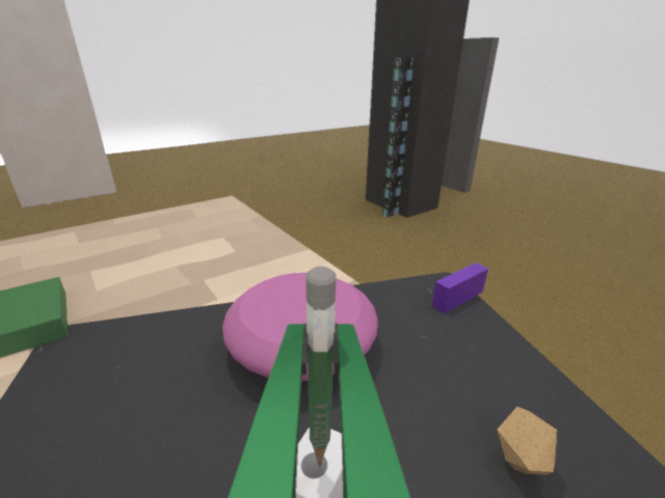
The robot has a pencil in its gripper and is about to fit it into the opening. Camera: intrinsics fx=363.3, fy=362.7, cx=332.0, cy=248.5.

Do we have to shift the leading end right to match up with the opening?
no
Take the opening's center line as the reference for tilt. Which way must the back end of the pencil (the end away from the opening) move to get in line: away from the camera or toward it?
Away from the camera
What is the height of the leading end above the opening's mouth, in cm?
0.21 cm
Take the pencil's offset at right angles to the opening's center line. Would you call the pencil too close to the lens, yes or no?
Yes
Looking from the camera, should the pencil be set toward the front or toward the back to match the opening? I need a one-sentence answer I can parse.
It should be set toward the back.
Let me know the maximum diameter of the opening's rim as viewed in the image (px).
27 px
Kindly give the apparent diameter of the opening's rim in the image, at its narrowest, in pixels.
26 px
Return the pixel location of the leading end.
x=319, y=464
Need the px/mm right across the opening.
2.1
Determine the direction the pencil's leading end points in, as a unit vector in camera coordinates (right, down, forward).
[-0.02, 0.84, 0.54]
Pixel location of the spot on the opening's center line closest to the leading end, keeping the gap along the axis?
x=314, y=462
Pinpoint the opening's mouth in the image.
x=314, y=465
